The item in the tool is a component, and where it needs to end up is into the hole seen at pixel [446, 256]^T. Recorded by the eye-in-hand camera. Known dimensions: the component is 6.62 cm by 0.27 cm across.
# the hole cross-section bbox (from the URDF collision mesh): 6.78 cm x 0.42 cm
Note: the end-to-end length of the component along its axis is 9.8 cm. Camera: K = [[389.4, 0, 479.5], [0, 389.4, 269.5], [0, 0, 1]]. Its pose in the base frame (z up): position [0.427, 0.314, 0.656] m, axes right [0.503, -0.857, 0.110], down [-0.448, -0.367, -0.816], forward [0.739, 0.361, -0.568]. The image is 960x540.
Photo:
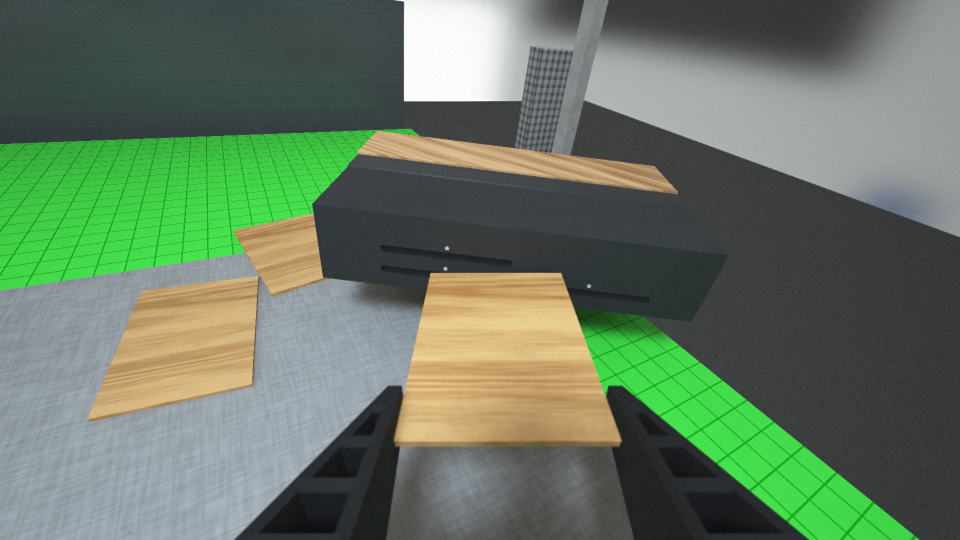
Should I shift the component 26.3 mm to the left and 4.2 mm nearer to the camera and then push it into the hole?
Not yet. Tilt the component's rear end 2° to the left and 5° further from the camera, pivoting on its leading end. Twist it 6° clockwise, as seen from its rear end. Then make that move, and push it straight in.

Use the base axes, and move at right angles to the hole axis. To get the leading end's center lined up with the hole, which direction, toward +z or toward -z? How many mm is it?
+z, 4.4 mm

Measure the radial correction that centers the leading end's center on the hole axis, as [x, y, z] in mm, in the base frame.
[-12.0, 23.3, 4.4]

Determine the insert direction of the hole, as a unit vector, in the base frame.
[0.89, 0.46, 0.00]

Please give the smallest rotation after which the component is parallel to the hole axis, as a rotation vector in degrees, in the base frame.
[2, -5, -3]

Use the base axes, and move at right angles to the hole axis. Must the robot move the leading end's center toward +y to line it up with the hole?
Yes

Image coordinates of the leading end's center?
[495, 274]

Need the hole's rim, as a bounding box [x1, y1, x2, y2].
[380, 244, 512, 267]

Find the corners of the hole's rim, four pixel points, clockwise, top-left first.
[380, 244], [512, 260], [511, 267], [380, 251]

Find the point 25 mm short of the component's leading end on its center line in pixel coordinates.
[497, 302]

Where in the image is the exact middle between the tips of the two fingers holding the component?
[504, 398]

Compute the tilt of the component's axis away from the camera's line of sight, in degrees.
30°

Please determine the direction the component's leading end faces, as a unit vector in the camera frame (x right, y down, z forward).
[0.00, -0.49, 0.87]

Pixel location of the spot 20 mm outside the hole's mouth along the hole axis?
[441, 279]

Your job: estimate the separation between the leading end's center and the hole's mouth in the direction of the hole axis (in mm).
5.0 mm

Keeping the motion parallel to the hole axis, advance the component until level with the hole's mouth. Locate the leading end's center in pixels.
[495, 269]

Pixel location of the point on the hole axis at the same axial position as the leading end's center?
[445, 261]
